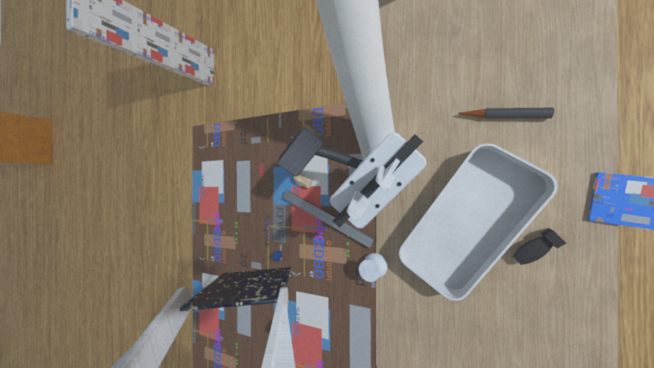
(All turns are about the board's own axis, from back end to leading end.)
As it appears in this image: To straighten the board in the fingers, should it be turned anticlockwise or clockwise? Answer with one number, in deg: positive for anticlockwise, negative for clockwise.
-5

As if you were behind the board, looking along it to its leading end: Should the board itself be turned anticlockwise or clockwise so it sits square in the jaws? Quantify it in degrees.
clockwise, 5 deg

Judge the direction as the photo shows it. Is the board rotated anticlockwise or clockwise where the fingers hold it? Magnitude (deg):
anticlockwise, 5 deg

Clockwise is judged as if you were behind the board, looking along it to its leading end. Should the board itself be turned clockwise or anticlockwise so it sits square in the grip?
clockwise
